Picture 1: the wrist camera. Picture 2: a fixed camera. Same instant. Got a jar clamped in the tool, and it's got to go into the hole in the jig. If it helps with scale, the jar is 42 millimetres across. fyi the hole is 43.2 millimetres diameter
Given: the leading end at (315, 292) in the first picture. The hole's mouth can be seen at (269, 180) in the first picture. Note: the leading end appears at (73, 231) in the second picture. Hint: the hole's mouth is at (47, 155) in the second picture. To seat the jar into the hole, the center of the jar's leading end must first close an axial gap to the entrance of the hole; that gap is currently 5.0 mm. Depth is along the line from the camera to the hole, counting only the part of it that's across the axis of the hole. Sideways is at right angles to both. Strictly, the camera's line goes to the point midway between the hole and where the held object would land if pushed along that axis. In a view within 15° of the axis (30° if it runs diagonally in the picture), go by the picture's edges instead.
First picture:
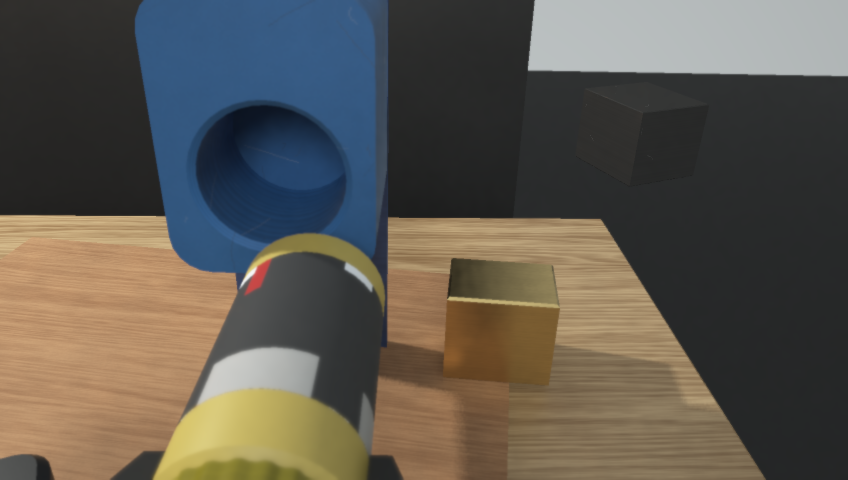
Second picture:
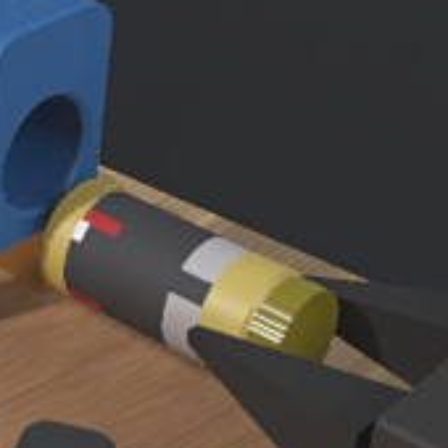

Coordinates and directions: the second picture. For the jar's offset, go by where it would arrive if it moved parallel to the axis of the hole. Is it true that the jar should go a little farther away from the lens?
No
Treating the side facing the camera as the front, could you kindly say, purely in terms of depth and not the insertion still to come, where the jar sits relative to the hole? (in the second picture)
Behind it
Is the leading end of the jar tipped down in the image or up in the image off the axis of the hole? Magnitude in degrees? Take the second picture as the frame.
0°
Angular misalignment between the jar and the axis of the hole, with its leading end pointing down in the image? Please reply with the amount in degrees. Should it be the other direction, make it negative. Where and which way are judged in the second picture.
0
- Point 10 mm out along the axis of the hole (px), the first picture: (262, 195)
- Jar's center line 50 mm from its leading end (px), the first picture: (286, 404)
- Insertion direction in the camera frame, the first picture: [0.01, -0.46, 0.89]
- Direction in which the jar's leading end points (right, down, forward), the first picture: [0.00, -0.46, 0.89]
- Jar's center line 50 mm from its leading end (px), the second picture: (185, 286)
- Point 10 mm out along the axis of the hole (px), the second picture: (69, 165)
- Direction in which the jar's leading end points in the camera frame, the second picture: [-0.75, -0.35, 0.57]
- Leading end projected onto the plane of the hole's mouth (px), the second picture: (62, 226)
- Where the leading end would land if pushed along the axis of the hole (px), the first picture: (318, 283)
